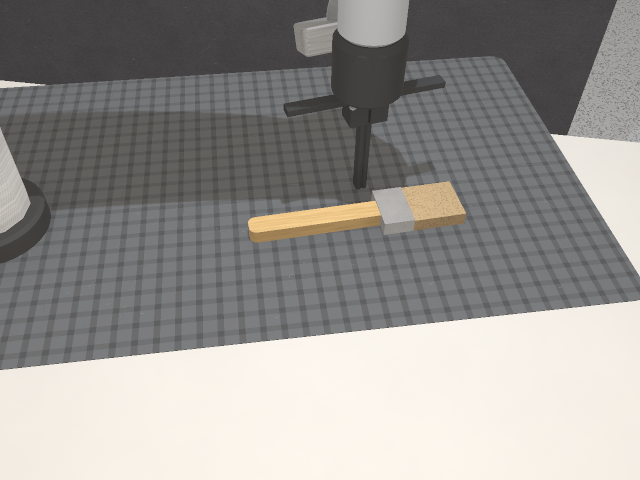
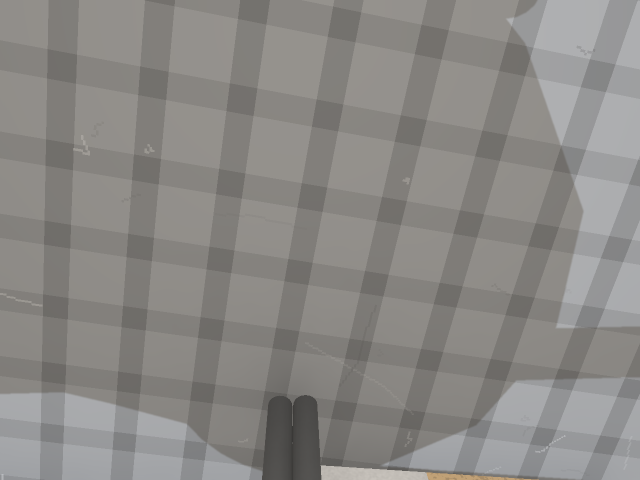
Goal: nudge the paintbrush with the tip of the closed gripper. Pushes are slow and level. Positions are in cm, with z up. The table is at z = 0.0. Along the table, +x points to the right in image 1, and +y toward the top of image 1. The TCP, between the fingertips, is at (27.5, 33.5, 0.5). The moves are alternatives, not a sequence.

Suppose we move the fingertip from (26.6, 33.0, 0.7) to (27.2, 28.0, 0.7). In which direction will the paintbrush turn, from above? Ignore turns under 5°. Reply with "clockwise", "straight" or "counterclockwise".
counterclockwise

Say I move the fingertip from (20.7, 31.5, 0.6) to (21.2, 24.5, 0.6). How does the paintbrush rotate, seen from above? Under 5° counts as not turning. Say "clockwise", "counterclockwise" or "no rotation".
counterclockwise

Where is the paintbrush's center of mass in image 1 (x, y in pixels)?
(374, 213)

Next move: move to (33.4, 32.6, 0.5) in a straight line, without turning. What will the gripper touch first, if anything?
The paintbrush

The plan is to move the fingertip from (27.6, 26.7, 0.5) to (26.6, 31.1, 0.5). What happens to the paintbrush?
It slides, and turns clockwise by about 20° (seen from above).
